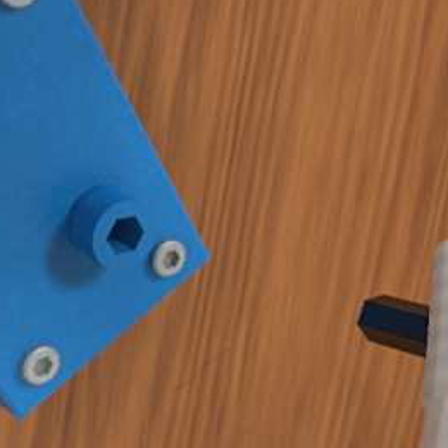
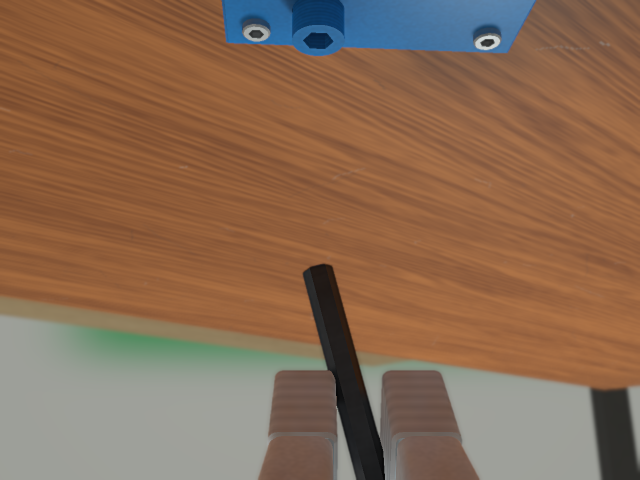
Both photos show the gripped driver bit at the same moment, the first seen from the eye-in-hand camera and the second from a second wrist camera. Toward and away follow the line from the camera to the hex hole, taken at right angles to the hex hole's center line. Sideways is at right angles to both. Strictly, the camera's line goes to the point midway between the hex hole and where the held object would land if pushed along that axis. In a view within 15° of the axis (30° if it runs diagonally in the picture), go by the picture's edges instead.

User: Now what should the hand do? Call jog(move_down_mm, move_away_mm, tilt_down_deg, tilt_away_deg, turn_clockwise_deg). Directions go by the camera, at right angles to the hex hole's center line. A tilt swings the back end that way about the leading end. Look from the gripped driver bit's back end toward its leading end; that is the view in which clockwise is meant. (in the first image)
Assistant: jog(5.1, -2.4, 7, 13, 4)
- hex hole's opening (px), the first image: (125, 235)
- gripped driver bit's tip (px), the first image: (374, 317)
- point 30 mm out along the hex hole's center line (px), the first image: (290, 330)
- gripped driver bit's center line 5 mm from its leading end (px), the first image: (406, 326)
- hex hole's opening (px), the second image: (318, 40)
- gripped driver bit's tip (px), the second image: (316, 267)
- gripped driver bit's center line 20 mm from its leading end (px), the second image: (351, 397)
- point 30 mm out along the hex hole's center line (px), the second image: (318, 214)
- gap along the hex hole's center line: 36.6 mm
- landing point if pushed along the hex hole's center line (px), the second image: (317, 60)
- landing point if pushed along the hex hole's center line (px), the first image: (161, 204)
